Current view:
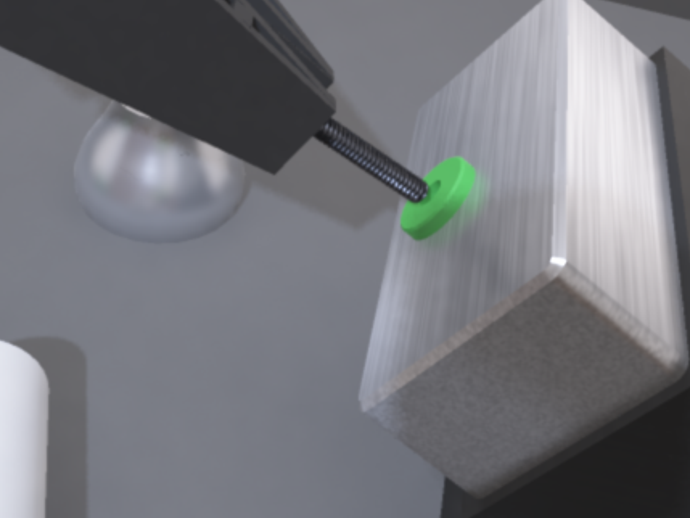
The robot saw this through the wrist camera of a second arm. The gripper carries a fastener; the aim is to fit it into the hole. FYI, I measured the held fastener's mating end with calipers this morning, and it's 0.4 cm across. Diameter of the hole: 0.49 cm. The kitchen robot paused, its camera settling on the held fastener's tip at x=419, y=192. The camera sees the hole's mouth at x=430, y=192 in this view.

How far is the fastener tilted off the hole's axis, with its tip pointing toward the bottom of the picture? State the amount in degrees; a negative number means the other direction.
-4
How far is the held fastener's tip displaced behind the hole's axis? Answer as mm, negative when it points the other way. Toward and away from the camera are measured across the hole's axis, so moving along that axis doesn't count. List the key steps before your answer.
Tip at x=419, y=192, hole at x=430, y=192
Gap along the axis ≈ 2.6 mm
Pushed straight in, it lands at x=432, y=202
Its miss has a component of 7.8 px toward the viewer
Scale that way ≈ 2.2 px/mm
Offset = 7.8 / 2.2 = 3.5 mm
Answer: -3.5
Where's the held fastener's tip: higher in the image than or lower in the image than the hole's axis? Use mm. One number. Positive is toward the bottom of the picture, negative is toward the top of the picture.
1.1
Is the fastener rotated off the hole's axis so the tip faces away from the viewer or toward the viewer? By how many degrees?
away, 20°
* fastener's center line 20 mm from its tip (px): x=329, y=132
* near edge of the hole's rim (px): x=434, y=195
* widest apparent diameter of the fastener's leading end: 25 px
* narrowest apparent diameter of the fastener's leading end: 16 px
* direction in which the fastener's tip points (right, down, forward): [0.71, 0.48, 0.52]
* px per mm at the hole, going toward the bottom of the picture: 6.4
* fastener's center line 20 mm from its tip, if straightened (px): x=320, y=112
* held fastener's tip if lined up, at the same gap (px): x=418, y=182
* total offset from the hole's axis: 3.7 mm
